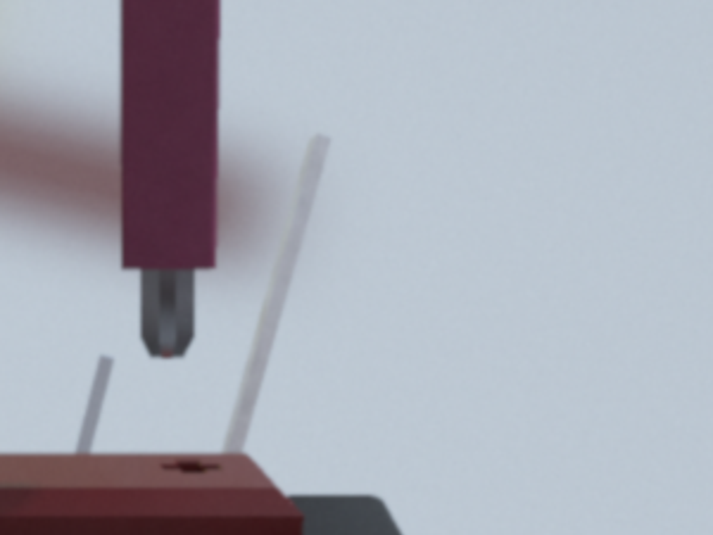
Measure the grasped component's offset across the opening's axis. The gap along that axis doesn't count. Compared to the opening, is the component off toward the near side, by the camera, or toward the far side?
Toward the near side, 5 mm.
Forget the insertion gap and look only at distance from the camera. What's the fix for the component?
Move it away from the camera.
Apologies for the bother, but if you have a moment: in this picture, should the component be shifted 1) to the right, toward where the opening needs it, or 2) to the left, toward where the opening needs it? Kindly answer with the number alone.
1
